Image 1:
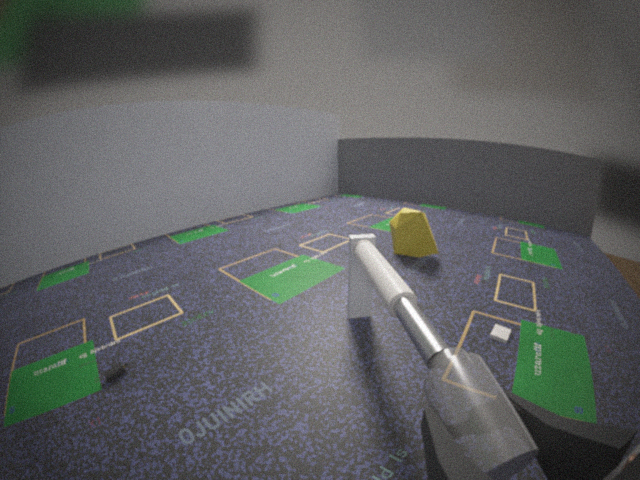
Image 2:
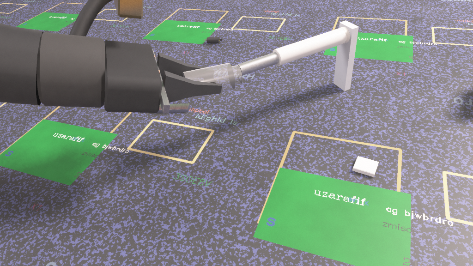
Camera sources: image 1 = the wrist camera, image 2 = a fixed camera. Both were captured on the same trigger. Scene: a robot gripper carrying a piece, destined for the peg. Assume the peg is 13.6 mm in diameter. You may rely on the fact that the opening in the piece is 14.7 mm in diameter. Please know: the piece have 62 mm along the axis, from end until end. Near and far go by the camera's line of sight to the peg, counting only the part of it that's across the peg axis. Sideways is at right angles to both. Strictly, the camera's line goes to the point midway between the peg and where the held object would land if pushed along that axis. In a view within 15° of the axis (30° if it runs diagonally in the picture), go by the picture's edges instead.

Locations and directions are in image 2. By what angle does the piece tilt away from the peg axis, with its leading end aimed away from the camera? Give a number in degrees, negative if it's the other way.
-5
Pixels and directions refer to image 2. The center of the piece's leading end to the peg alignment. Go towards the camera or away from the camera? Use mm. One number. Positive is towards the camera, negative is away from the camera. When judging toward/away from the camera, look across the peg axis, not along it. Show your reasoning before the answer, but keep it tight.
Image 2: leading end at (239, 74), peg at (239, 70)
Image 1: leading end at (447, 363), peg at (439, 359)
Let g be the gap along the axis, d the offset away from image 2's camera, and s the offset downward in image 2
s ≈ 4.4 mm
In image 2 it looks 0.9 mm out along the axis: 0.94 g + 0.34 d = 0.9
In image 1 it looks 1.8 mm across the axis (right is positive): -1.0 d - 0.05 s = 1.8
Solving: g = 1.7 mm, d = -2.0 mm
=> -2.0
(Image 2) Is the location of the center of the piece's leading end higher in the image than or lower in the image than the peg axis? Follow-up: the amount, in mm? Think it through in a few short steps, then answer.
Leading end at (239, 74), peg at (239, 70)
Gap along the axis ≈ 1.6 mm
Pushed straight on, it lands at (240, 73)
Its miss has a component of 4.0 px down in the image
Scale that way ≈ 0.9 px/mm
Offset = 4.0 / 0.9 = 4.4 mm
=> lower, 4.4 mm
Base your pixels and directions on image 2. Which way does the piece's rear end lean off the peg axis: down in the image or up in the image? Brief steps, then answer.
Leading end at (239, 74)
30 mm back along its center line: (213, 79)
If it were straight, that would be at (215, 82)
The difference has a component of 3.1 px up in the image
At about 0.92 px/mm, that's 3.1 / 0.92 = 3.4 mm
Its rear end leans asin(3.4 / 30) = 7° that way, so its leading end points down in the image
=> up
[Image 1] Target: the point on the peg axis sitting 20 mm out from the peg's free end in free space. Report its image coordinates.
(459, 389)
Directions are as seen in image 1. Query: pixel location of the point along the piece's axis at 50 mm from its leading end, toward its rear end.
(488, 450)
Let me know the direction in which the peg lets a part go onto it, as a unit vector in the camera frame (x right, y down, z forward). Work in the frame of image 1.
[-0.10, -0.31, 0.94]
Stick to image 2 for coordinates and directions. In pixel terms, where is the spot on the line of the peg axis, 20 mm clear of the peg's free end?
(223, 75)
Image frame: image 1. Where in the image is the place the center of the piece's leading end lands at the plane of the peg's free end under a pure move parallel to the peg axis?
(445, 361)
